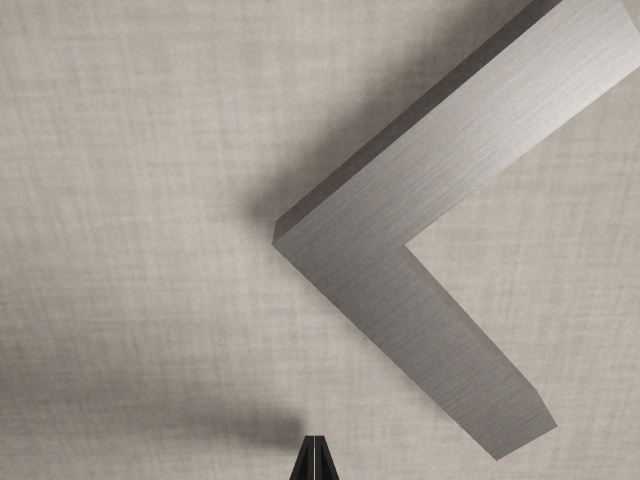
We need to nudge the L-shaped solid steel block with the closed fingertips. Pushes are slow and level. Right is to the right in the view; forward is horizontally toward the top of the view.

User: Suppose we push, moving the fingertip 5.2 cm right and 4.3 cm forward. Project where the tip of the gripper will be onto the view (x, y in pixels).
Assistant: (522, 331)

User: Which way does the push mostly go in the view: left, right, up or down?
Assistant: right

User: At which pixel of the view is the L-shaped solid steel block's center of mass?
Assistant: (441, 253)

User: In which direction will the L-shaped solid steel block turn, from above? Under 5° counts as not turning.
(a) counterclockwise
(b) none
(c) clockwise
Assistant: a

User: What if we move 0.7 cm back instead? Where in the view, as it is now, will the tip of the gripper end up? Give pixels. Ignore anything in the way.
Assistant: (314, 471)
